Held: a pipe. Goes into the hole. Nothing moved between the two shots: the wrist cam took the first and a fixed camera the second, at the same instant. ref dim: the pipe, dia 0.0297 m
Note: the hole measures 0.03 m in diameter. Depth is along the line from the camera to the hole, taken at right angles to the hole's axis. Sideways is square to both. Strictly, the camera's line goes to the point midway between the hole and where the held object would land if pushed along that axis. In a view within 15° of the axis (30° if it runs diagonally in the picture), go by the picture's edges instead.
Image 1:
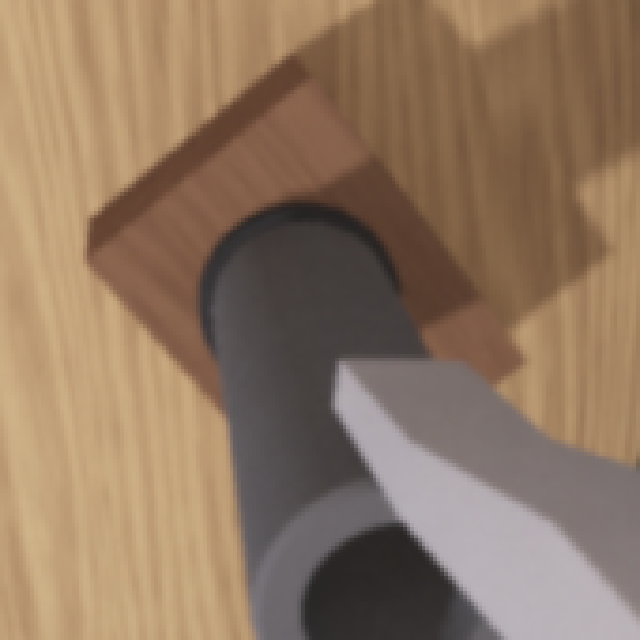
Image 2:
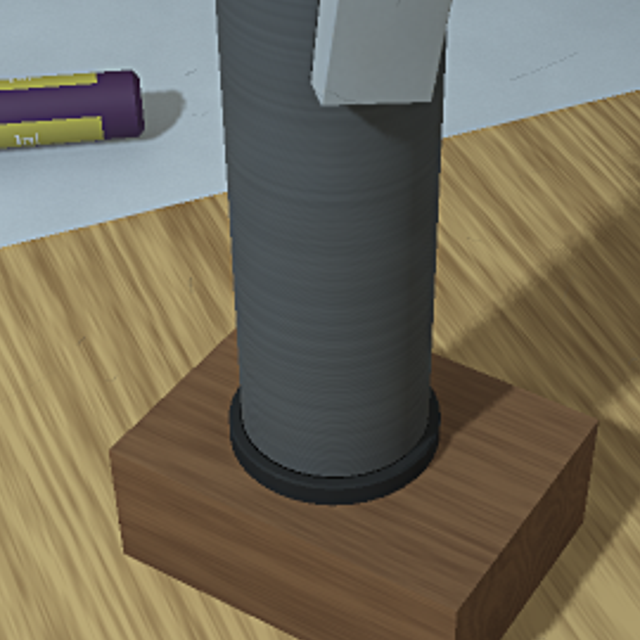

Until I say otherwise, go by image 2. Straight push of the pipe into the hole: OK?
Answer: Yes. It's lined up and straight, so slide it straight in.
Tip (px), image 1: [302, 309]
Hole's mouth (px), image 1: [301, 308]
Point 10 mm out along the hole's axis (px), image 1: [309, 332]
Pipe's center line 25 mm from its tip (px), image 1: [323, 372]
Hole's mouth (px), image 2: [335, 411]
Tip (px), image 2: [335, 410]
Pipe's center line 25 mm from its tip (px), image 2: [334, 286]
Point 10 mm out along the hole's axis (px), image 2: [334, 364]
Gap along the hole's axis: 0.2 mm
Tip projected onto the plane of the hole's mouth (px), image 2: [335, 411]
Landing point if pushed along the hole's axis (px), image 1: [301, 308]
